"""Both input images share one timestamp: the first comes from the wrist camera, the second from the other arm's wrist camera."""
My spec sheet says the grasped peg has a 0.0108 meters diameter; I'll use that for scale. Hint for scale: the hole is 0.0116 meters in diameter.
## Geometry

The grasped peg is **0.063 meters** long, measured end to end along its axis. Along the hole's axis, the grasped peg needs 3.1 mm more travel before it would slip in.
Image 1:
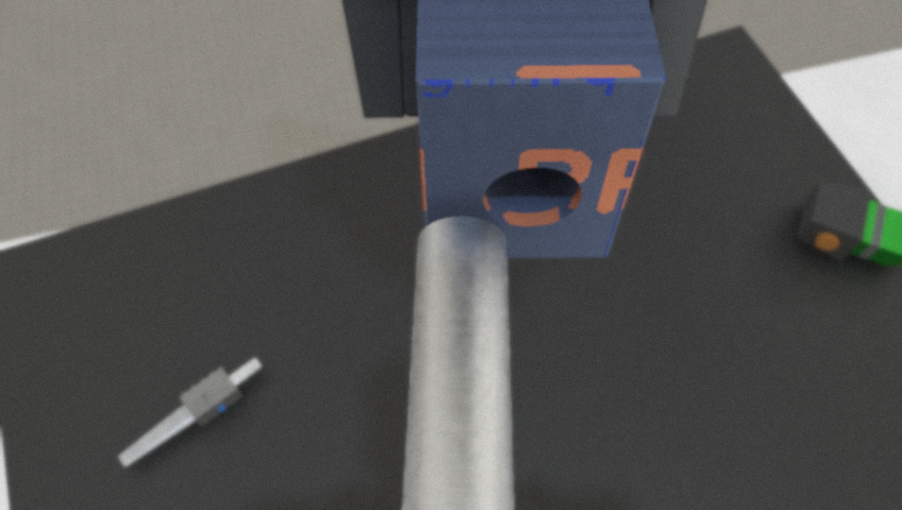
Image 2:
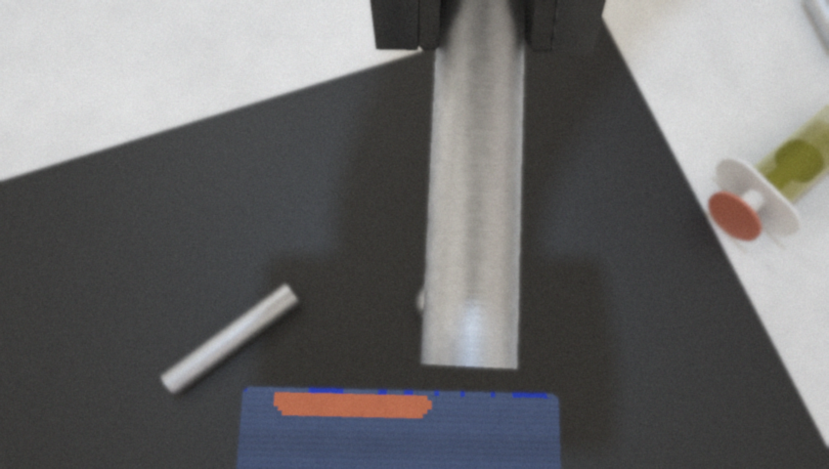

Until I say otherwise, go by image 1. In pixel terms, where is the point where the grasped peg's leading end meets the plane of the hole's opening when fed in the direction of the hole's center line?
(461, 223)
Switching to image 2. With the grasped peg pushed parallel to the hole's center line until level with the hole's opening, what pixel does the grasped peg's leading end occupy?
(468, 394)
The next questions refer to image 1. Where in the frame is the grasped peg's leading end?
(462, 244)
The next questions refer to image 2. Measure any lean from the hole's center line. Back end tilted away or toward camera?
toward
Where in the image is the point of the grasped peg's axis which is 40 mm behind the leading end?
(480, 37)
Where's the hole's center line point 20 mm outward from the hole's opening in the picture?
(398, 207)
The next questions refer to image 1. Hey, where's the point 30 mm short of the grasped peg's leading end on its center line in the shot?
(458, 490)
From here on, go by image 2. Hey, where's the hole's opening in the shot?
(393, 392)
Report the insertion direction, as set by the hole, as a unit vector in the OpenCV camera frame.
[-0.02, 0.97, -0.24]
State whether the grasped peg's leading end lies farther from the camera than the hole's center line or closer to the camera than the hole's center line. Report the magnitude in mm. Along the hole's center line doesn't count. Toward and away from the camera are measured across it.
farther, 5 mm
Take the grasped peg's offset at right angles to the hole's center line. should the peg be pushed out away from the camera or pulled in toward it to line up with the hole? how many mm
pulled in toward the camera, 5 mm
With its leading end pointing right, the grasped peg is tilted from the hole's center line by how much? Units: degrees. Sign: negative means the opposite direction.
-2
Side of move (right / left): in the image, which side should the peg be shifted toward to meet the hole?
Left
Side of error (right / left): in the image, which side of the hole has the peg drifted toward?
Right
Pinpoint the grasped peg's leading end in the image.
(468, 366)
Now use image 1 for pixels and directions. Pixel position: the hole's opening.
(532, 198)
